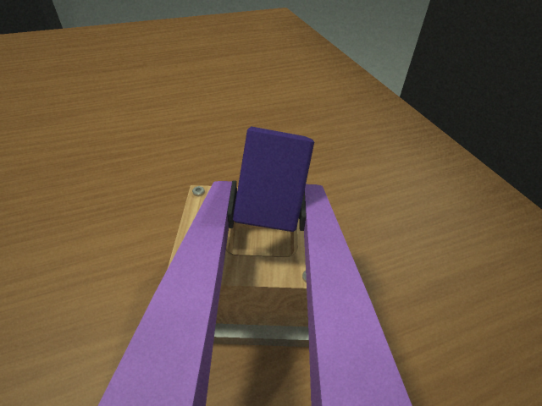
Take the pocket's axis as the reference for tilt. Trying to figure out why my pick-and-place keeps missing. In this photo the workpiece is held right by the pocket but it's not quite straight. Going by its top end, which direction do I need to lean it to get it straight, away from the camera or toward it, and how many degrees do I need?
Toward the camera, 32°
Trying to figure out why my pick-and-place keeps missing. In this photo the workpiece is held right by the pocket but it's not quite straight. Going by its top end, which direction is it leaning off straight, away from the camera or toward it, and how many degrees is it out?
Away from the camera, 32°
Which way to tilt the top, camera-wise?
Toward the camera.
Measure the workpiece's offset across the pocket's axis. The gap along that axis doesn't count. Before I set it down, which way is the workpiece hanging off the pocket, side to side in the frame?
Right
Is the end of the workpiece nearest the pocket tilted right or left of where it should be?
left
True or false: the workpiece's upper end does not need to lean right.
true
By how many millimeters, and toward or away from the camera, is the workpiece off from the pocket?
8 mm toward the camera.
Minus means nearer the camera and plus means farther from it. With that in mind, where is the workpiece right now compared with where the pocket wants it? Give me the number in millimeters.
-8 mm
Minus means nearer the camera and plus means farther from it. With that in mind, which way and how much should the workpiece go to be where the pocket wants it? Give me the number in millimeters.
+8 mm
